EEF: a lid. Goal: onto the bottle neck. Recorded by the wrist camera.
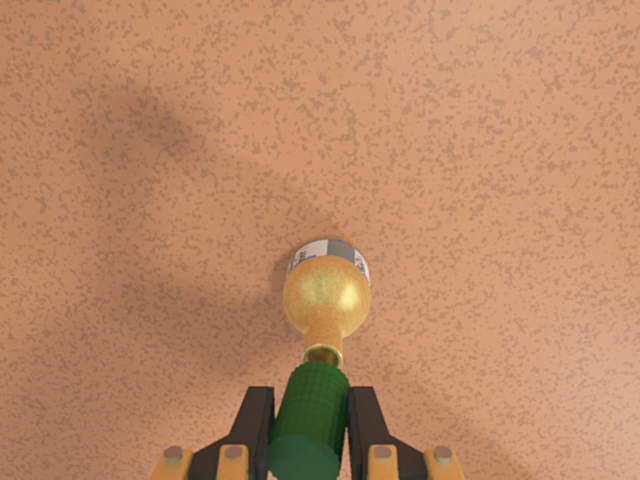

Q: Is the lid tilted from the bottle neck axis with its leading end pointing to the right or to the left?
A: right
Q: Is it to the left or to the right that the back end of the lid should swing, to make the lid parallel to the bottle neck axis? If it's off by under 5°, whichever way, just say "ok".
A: right
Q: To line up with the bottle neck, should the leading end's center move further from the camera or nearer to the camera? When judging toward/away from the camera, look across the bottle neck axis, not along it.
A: nearer
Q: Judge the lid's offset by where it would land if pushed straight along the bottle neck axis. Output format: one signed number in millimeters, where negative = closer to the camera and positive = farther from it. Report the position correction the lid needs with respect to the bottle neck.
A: -3
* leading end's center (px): (319, 386)
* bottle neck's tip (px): (322, 361)
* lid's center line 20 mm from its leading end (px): (309, 431)
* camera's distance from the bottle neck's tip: 16.8 cm
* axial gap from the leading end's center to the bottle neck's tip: 11 mm
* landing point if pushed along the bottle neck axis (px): (320, 366)
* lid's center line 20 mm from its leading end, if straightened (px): (316, 432)
